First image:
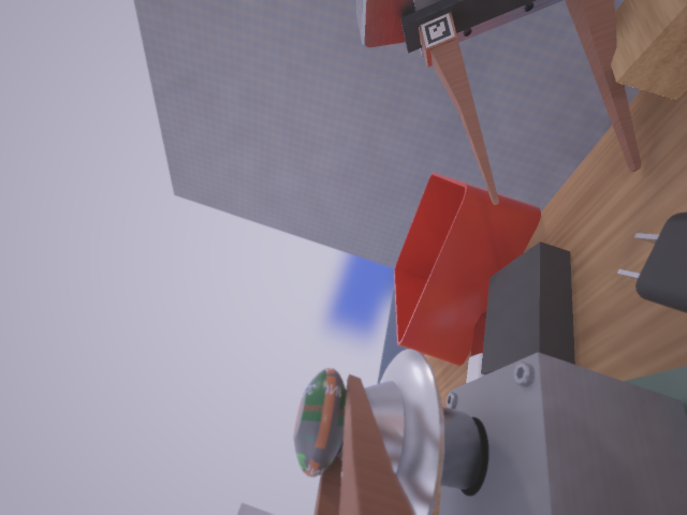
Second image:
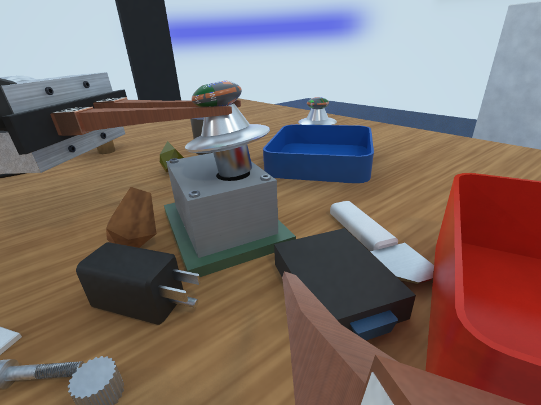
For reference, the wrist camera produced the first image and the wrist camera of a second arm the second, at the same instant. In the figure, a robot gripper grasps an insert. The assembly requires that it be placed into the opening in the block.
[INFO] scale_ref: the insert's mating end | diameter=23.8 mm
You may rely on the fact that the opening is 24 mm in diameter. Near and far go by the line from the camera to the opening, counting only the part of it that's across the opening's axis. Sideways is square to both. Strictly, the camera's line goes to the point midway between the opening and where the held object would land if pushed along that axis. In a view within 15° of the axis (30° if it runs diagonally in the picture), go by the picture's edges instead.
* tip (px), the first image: [462, 448]
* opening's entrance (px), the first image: [470, 454]
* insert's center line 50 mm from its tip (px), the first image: [326, 419]
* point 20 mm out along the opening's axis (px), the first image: [414, 434]
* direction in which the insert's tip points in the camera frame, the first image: [0.95, 0.27, 0.12]
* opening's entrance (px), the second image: [233, 174]
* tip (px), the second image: [236, 171]
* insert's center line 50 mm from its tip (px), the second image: [217, 97]
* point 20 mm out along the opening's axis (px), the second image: [230, 146]
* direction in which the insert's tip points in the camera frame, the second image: [0.20, 0.90, 0.39]
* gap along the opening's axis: 2.0 mm
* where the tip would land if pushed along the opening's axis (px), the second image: [236, 174]
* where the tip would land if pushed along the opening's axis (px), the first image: [467, 450]
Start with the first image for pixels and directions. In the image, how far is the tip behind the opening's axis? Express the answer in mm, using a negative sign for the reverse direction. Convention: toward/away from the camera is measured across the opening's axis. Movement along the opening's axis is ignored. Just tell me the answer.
2.0
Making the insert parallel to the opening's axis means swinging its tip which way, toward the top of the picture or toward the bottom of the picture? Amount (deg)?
down, 6 degrees
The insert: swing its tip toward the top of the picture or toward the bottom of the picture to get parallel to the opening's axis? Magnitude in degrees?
down, 6 degrees
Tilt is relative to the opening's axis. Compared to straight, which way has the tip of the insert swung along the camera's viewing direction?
Away from the camera
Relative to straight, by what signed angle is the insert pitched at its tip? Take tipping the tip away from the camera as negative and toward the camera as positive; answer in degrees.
-7°
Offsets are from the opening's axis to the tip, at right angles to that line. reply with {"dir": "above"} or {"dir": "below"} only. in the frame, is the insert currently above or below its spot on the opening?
{"dir": "above"}
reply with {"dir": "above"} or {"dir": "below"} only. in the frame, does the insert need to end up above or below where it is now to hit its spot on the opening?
{"dir": "below"}
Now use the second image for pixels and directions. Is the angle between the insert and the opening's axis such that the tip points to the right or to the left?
right
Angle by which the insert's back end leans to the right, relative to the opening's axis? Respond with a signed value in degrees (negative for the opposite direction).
-8
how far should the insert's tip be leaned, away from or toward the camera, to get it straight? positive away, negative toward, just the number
+5°
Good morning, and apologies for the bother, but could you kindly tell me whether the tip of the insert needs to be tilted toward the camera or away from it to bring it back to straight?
Away
